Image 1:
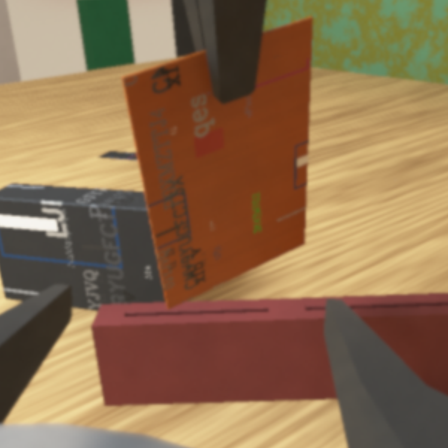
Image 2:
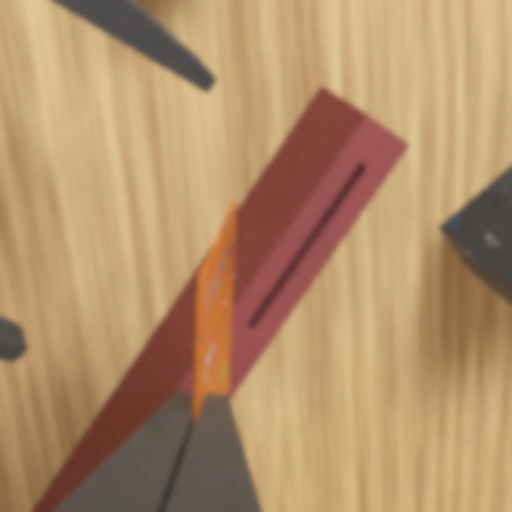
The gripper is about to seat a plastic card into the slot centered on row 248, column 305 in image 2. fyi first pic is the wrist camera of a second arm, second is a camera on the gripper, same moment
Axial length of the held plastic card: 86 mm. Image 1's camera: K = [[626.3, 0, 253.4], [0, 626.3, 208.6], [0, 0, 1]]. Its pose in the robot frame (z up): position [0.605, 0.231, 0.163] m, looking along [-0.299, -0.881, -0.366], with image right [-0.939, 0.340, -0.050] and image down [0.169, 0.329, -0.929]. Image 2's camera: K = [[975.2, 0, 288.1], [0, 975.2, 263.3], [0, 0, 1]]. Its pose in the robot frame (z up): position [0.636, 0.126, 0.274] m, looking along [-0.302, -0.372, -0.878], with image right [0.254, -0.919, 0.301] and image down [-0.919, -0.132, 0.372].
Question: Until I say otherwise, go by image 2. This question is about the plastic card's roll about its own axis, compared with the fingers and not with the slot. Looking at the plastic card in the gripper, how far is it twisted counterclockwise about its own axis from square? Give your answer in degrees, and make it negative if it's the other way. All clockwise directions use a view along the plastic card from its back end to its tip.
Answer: 0
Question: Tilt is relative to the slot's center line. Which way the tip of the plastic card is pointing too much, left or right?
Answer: It points too much to the right.
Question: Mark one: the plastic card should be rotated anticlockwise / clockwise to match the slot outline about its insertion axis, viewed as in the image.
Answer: clockwise
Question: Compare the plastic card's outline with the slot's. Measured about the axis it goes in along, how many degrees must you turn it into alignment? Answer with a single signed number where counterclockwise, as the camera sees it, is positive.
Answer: -32 degrees
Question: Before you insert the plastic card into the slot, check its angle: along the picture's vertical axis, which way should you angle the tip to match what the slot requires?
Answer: Up
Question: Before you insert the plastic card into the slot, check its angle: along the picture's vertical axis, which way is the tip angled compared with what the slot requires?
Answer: Down
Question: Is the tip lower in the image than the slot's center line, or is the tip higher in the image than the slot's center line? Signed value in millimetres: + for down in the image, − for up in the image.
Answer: 3
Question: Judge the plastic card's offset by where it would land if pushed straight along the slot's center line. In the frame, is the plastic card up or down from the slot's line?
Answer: It's down from the line in the frame.
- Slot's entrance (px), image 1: x=196, y=311
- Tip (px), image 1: x=239, y=275
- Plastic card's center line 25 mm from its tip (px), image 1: x=235, y=222
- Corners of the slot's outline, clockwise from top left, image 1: x=126, y=312, x=268, y=307, x=268, y=311, x=124, y=315
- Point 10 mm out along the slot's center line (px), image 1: x=194, y=288
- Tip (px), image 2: x=230, y=310
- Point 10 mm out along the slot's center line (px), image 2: x=317, y=262
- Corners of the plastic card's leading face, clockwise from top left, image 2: x=232, y=206, x=236, y=207, x=228, y=408, x=224, y=408
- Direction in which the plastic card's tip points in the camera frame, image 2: [0.01, -0.20, 0.98]
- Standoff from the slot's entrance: 26 mm
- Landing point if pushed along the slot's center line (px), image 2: x=206, y=269
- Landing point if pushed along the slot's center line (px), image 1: x=243, y=340
